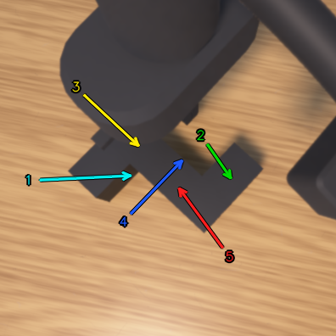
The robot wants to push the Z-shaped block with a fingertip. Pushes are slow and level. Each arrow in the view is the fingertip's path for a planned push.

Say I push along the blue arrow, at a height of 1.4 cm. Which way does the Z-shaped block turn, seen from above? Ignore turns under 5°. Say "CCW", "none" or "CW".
none
